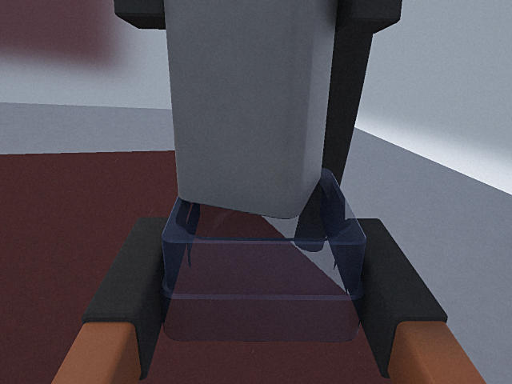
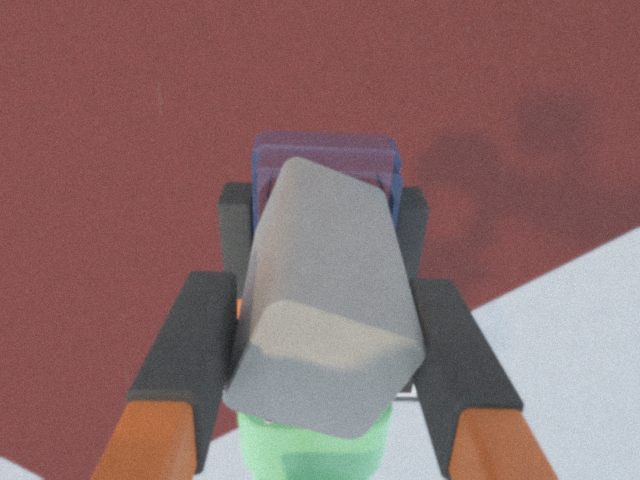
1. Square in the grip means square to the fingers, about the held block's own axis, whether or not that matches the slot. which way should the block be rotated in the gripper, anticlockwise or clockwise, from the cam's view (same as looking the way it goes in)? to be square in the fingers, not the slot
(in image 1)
anticlockwise
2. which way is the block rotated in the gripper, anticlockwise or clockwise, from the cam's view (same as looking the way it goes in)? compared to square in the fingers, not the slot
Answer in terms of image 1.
clockwise
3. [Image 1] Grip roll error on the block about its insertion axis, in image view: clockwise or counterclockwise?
clockwise
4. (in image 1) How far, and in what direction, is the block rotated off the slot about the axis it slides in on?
21 degrees clockwise
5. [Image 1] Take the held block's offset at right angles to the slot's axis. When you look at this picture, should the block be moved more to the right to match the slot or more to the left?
right
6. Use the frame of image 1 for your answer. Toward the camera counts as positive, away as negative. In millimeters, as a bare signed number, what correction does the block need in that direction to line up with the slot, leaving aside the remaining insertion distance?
5.9
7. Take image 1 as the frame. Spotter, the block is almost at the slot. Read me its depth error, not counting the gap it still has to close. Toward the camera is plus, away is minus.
-5.9 mm
